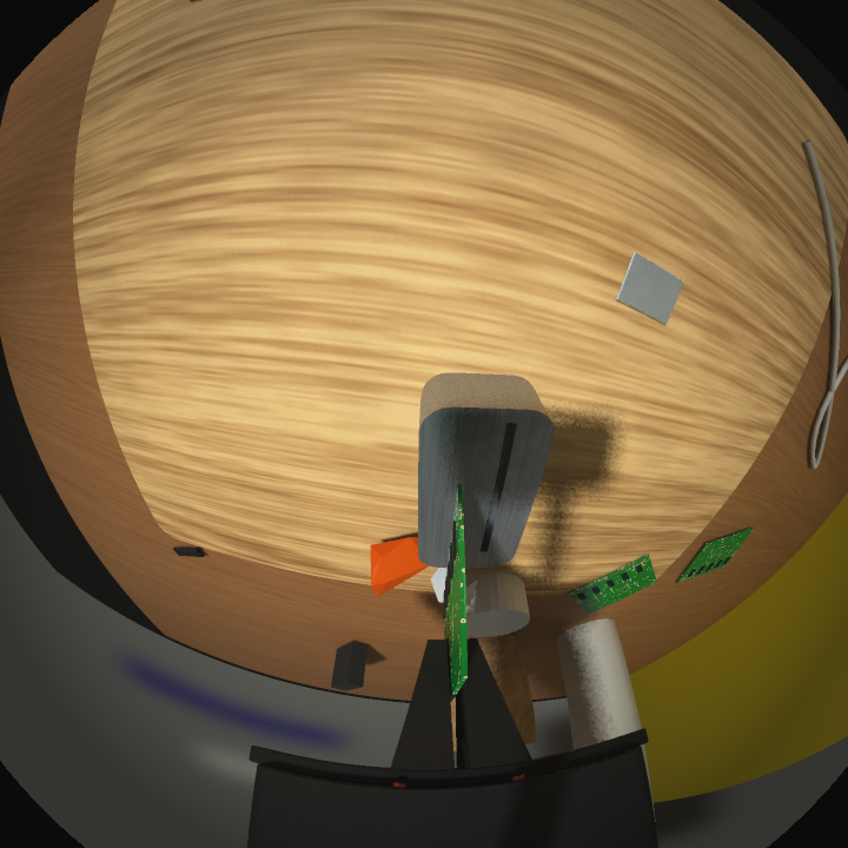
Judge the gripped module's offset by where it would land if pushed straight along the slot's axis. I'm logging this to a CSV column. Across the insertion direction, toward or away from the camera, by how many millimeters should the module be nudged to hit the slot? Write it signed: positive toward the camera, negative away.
16.5
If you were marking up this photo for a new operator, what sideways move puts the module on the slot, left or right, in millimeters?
Right, 21.2 mm
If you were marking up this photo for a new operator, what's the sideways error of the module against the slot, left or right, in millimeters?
Left, 21.2 mm
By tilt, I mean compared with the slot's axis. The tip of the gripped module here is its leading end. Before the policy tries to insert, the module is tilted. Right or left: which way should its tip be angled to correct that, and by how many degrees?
Left, 1.8 degrees
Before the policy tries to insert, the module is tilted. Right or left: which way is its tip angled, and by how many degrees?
Right, 1.8 degrees
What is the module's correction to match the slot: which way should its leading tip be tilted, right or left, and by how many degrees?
Left, 1.8 degrees
